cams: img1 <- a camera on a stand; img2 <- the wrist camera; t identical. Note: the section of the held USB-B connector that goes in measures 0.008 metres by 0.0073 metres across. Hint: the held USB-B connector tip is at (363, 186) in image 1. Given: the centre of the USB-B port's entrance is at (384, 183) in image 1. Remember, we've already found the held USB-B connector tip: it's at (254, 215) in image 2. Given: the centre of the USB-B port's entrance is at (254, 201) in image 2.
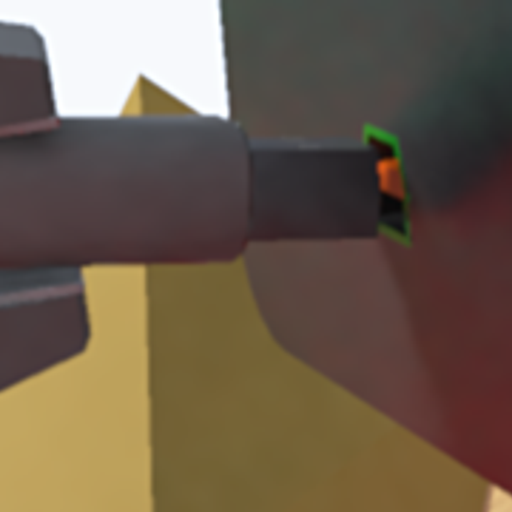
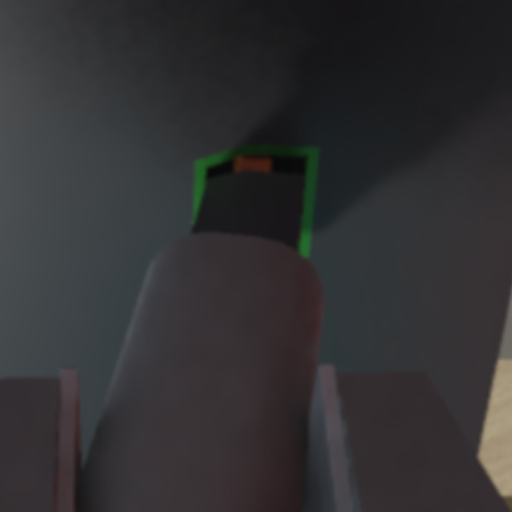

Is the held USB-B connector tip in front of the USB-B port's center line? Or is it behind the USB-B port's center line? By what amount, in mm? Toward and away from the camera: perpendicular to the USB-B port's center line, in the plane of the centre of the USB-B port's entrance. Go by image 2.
behind, 0.1 mm

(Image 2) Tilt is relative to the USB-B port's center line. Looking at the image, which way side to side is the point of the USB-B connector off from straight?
Right

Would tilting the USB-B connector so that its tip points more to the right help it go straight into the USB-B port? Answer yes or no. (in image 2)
no

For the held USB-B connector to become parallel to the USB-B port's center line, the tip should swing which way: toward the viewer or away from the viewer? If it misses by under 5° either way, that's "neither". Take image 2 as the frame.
neither
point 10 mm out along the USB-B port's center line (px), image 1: (273, 202)
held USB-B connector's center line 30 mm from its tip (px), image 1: (19, 191)
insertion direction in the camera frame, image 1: [0.94, -0.19, 0.28]
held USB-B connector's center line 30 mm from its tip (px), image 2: (194, 497)
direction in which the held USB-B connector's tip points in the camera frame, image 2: [0.08, -0.53, 0.85]
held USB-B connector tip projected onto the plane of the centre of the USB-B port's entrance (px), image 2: (253, 202)
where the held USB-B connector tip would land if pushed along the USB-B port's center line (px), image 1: (384, 182)
